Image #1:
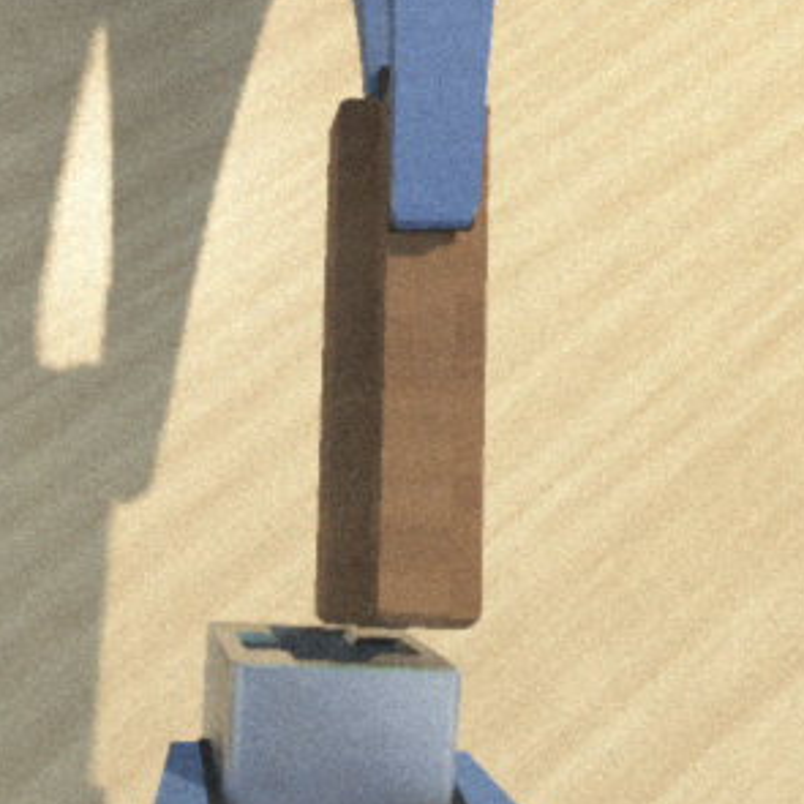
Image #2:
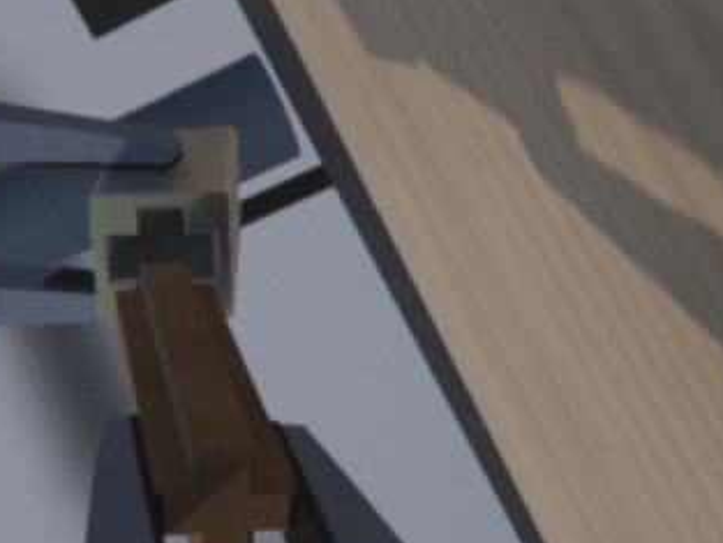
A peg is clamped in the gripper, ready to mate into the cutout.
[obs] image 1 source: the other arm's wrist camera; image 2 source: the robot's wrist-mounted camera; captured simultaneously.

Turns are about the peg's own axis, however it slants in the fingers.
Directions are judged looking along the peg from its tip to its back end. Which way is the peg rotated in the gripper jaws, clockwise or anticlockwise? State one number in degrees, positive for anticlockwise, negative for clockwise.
-6.7
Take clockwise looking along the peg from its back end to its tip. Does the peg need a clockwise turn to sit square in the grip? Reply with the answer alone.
Yes
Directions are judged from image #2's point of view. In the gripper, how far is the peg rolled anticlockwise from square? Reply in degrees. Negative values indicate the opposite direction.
+6.7
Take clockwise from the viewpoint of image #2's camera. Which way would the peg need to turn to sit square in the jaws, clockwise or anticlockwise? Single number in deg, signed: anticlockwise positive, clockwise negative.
-6.7
